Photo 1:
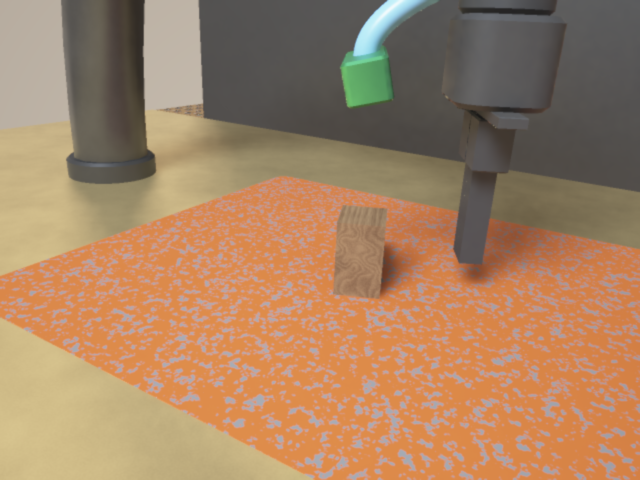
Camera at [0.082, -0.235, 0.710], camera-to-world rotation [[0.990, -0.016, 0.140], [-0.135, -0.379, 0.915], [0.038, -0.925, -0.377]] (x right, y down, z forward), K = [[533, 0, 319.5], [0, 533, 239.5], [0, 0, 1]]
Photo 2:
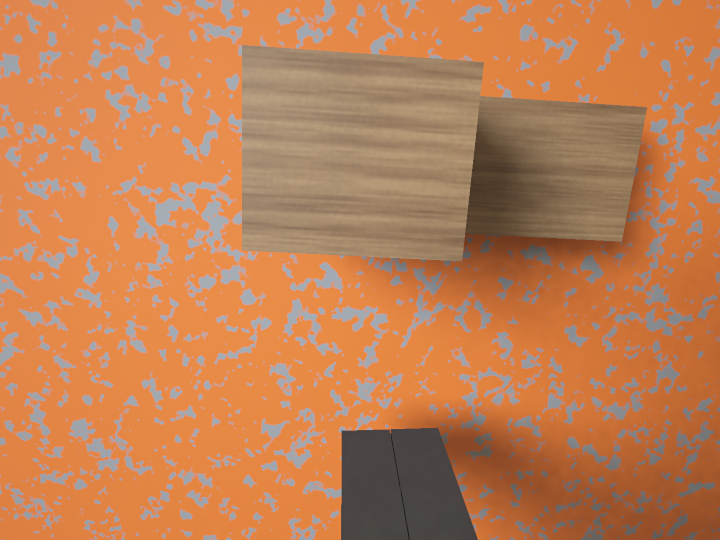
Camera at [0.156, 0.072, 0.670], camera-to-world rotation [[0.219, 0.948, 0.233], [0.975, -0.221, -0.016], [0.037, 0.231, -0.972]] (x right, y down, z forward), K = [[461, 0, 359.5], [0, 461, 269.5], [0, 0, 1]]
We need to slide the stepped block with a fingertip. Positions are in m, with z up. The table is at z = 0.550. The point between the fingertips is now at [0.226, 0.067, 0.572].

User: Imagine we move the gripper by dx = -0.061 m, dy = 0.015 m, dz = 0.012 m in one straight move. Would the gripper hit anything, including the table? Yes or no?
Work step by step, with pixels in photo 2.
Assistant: Path of the gripper's tip: [389, 455] to [406, 198]
Height above the table: 0.022 m to 0.034 m
After 0.048 m, a finger hits the stepped block at [439, 242].
Answer: Yes
